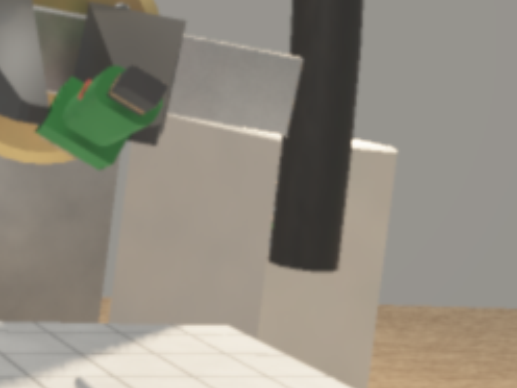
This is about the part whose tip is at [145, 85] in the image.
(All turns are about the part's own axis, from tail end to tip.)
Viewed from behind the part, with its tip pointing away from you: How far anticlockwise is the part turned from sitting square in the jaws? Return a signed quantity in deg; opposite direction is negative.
21
